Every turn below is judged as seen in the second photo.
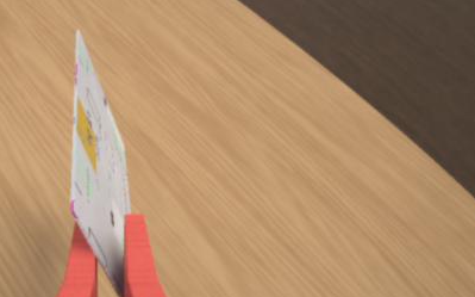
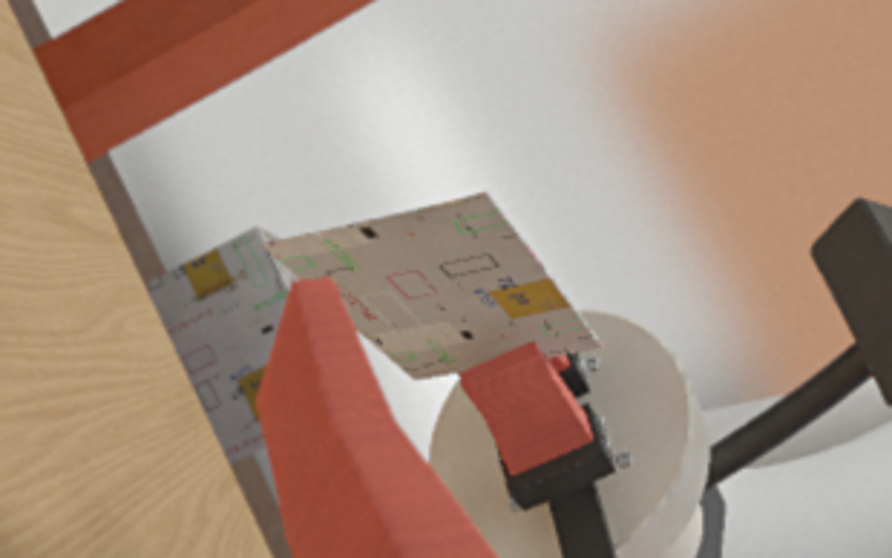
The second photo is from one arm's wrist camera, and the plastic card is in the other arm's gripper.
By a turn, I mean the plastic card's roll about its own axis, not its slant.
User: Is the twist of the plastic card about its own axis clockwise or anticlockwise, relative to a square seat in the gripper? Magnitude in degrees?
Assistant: Clockwise, 17°
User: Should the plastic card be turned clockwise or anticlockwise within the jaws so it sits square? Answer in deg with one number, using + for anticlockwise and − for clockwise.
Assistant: 17
